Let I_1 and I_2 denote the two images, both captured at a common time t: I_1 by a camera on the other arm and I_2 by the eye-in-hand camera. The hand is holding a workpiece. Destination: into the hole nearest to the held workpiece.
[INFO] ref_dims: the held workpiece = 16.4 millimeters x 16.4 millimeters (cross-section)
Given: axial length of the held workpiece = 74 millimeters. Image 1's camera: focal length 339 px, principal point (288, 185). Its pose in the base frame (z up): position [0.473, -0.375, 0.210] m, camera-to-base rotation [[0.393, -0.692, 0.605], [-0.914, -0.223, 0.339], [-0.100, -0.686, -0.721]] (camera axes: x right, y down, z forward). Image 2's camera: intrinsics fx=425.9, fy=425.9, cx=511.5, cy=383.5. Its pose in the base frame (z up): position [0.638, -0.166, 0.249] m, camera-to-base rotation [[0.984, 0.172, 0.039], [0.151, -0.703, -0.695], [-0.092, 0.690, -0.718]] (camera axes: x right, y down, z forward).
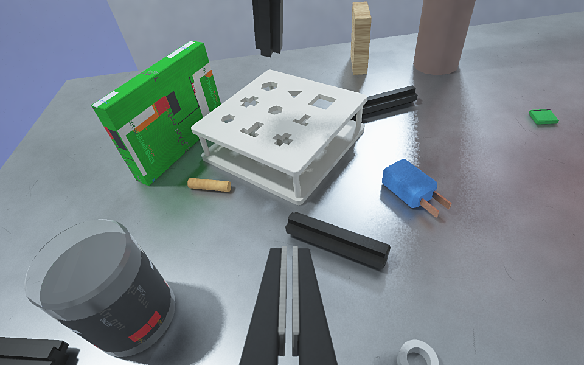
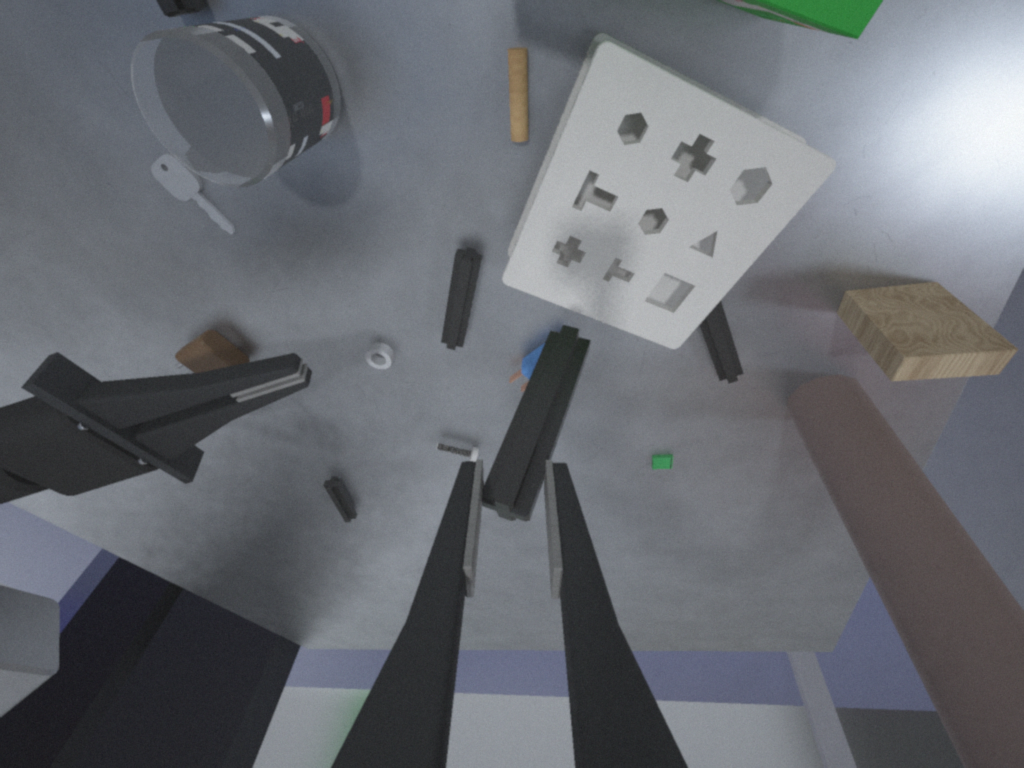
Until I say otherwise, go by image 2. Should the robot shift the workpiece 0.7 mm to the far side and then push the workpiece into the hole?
No. Swing the workpiece's rear end 17° right and 10° to the near side, pivoting on its tip. Twist it 21° clockwise, as seen from its rear end. Then make that move, and push it straight in.
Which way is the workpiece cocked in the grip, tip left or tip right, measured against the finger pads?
right
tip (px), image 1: (269, 48)
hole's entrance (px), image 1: (282, 139)
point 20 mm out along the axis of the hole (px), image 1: (279, 118)
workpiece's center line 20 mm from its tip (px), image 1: (268, 22)
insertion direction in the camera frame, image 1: [0.10, 0.69, 0.72]
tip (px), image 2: (570, 338)
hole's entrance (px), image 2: (568, 252)
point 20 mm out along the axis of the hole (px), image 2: (569, 271)
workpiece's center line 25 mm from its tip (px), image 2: (551, 387)
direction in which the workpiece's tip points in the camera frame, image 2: [0.35, -0.78, 0.52]
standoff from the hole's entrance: 75.2 mm
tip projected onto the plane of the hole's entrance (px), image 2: (569, 250)
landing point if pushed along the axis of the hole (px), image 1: (282, 139)
